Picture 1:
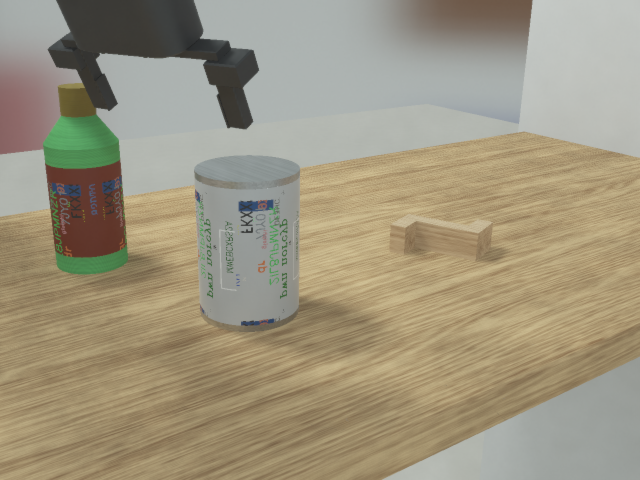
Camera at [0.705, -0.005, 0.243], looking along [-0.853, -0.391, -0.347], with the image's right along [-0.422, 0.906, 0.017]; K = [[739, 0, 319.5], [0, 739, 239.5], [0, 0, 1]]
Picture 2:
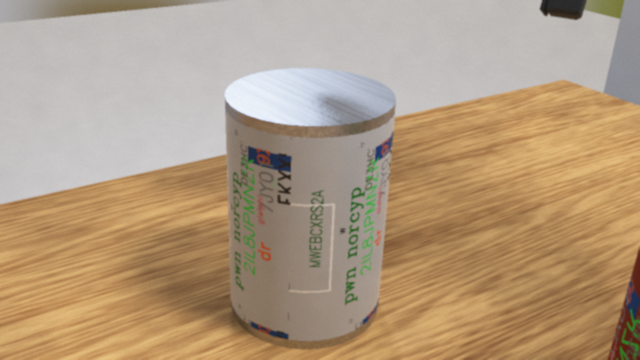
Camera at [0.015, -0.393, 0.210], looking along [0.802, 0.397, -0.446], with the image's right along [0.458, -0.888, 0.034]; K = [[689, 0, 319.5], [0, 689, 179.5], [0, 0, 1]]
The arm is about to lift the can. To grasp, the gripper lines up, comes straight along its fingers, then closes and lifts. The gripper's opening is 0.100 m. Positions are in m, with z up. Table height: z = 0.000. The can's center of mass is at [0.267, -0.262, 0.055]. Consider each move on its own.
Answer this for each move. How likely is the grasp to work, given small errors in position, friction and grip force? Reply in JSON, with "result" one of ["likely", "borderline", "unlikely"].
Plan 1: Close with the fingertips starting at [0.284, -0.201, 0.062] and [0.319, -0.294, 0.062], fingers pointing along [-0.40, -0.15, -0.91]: {"result": "unlikely"}
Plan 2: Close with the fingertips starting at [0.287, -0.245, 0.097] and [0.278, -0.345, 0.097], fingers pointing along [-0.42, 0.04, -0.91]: {"result": "unlikely"}
